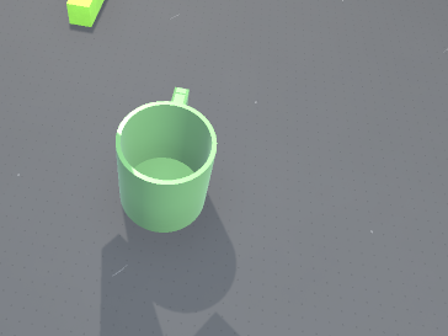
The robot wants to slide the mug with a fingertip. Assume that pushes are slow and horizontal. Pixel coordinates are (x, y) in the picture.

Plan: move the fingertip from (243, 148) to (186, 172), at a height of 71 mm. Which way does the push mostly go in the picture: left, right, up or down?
left

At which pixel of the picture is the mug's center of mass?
(165, 166)

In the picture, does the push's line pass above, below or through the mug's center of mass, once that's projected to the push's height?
Below it

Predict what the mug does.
It slides, and turns clockwise by about 35° (seen from above).
